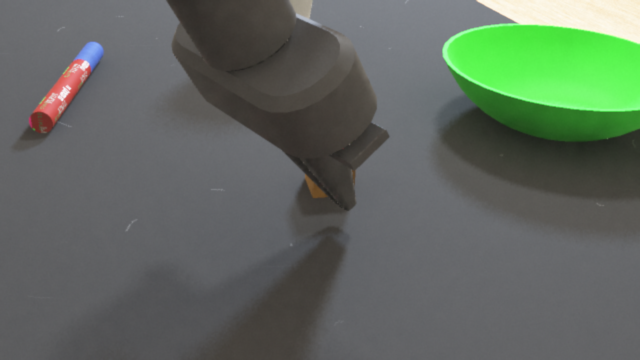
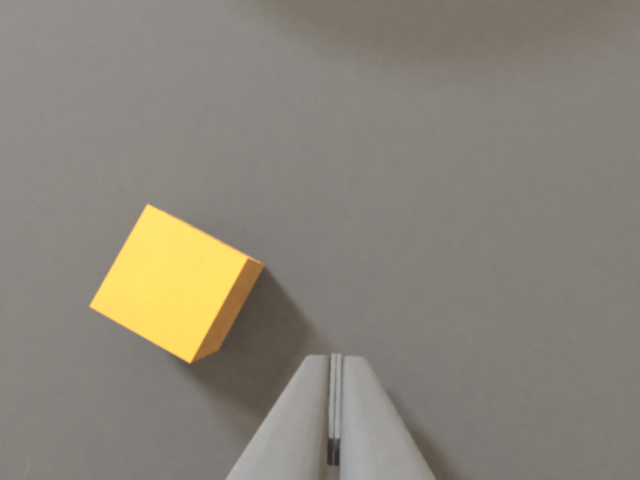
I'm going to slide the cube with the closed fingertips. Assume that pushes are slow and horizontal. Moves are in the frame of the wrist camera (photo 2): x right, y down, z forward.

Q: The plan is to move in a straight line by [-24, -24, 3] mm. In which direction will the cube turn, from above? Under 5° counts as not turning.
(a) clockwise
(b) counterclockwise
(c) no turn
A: b

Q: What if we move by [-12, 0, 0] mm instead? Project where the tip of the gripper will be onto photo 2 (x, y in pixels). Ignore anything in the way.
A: [285, 366]

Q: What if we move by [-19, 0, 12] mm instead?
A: [261, 354]

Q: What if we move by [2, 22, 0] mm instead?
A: [346, 457]

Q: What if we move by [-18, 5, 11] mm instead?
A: [266, 375]
